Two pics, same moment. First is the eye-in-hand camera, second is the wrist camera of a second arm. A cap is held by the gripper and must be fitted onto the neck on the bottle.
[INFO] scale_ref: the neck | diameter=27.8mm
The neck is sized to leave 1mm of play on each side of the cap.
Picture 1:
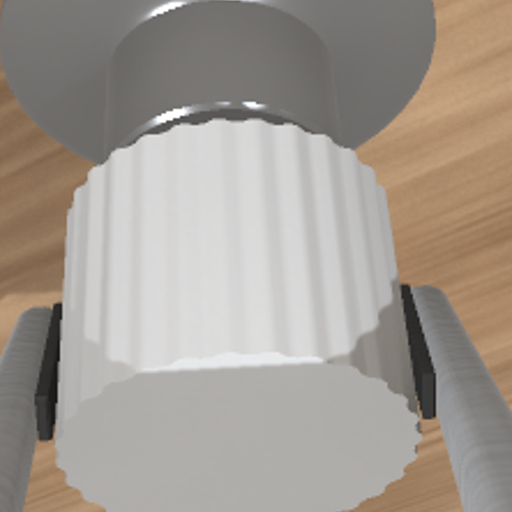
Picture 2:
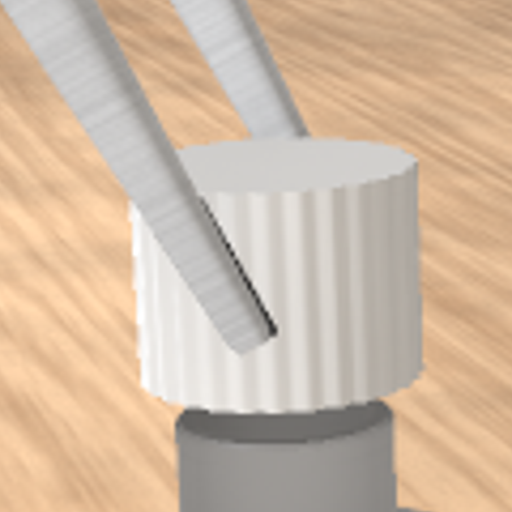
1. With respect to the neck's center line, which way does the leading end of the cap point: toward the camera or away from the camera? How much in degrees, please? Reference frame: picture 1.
0 degrees

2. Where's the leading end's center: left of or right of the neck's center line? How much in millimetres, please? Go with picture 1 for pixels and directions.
0 mm

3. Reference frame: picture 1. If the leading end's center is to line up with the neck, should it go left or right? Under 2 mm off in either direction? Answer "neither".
neither
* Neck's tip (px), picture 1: (225, 186)
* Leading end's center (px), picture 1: (228, 223)
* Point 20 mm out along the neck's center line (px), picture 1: (232, 341)
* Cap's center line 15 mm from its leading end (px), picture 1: (234, 342)
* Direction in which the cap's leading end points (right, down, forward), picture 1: [-0.05, -0.68, 0.73]
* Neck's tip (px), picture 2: (284, 413)
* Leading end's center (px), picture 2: (282, 373)
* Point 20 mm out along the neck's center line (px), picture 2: (277, 260)
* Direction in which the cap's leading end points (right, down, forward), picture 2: [0.02, 0.96, 0.29]
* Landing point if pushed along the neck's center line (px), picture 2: (284, 413)
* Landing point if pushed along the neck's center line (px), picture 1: (226, 185)
